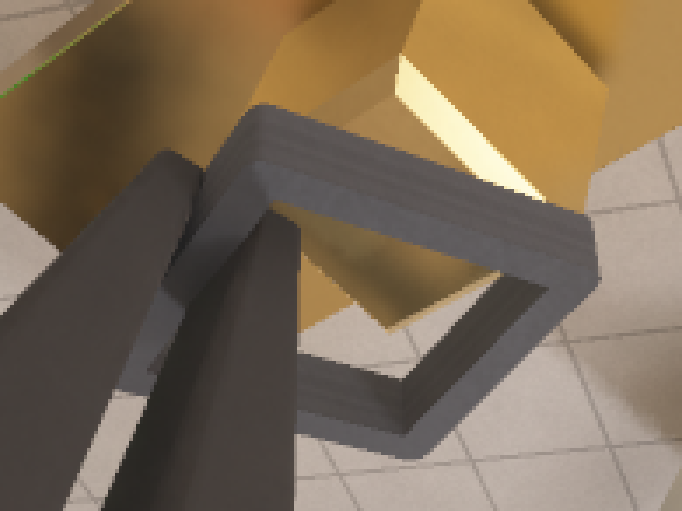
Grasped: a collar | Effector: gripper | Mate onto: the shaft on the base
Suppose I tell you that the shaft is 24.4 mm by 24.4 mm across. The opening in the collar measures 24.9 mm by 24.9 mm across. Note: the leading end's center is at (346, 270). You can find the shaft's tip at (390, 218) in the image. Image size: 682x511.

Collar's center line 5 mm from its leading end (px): (345, 317)
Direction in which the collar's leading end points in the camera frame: [-0.11, -0.72, 0.69]
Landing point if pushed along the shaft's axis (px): (367, 213)
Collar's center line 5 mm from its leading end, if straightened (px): (330, 311)
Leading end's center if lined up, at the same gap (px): (370, 276)
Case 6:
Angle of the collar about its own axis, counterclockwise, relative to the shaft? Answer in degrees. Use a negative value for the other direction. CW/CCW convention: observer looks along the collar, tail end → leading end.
17.1
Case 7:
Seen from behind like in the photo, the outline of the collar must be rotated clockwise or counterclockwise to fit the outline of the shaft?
clockwise
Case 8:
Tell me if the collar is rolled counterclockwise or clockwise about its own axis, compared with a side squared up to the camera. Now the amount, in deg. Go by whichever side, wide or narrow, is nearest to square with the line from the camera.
Clockwise, 27.3 degrees
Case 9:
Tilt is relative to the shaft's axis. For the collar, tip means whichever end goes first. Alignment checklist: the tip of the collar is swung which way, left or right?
left
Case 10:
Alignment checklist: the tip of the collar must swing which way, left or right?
right
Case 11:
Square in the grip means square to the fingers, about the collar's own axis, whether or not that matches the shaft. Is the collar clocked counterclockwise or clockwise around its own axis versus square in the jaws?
Counterclockwise
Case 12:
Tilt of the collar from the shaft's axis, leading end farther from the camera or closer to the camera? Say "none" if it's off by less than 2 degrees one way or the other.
Closer
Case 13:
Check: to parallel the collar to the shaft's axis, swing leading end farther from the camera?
Yes
